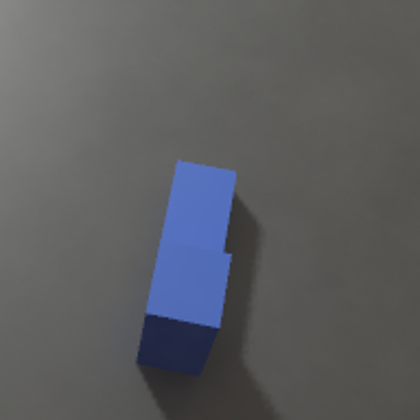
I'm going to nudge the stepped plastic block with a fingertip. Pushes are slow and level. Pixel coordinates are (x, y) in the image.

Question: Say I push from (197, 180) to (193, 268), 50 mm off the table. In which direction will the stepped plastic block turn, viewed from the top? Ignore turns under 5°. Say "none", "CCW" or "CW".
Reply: none
